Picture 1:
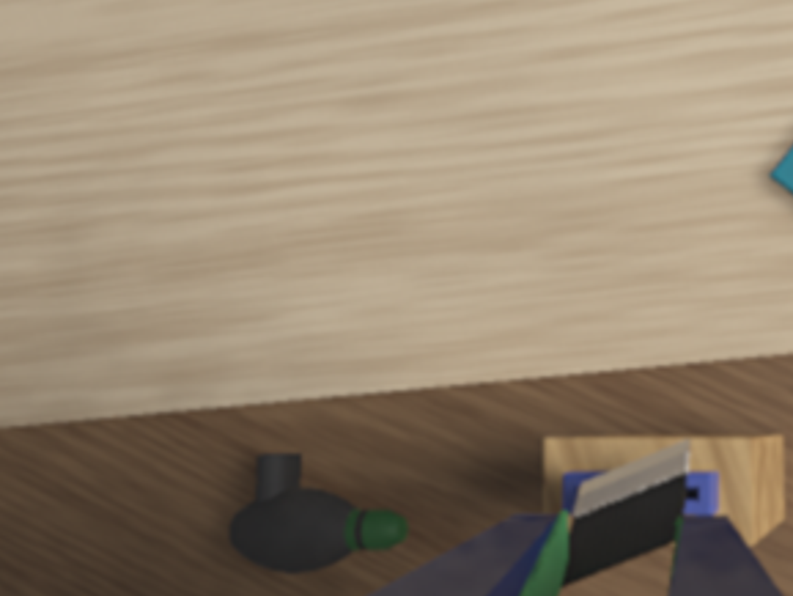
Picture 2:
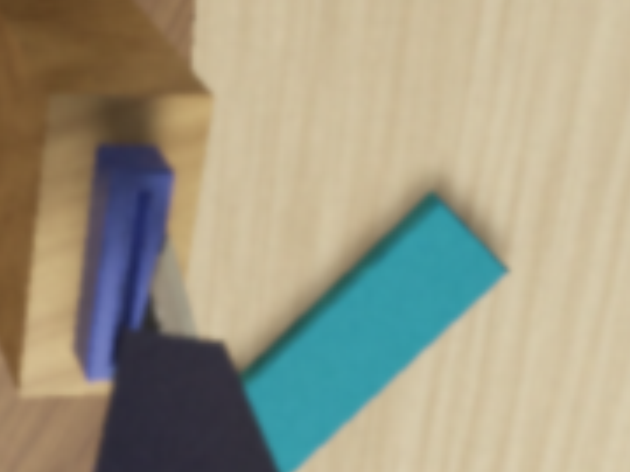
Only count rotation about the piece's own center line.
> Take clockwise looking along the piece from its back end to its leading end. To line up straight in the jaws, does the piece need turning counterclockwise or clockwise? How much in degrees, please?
24.9 deg clockwise

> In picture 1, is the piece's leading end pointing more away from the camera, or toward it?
away

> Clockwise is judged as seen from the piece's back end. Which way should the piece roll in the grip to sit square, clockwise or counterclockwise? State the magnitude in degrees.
24.9 deg clockwise
